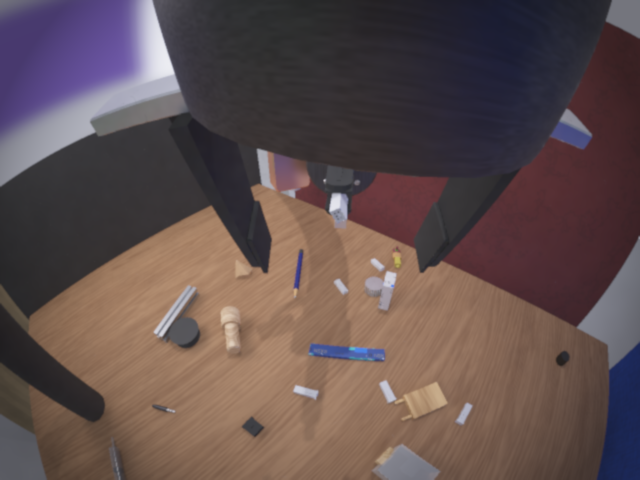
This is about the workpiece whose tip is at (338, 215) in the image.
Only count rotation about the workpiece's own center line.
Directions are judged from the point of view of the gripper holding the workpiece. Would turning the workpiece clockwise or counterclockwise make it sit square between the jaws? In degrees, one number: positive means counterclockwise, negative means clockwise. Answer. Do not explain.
29
